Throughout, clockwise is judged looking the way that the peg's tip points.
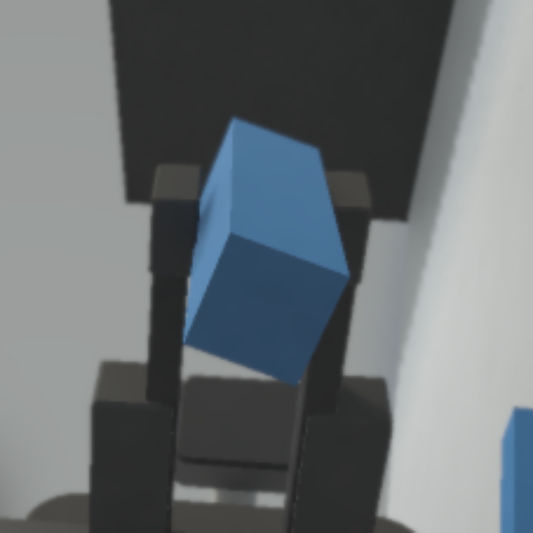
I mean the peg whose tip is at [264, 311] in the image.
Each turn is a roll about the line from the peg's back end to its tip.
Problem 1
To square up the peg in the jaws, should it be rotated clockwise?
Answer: Yes
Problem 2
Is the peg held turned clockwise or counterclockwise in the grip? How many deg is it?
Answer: 18 degrees counterclockwise
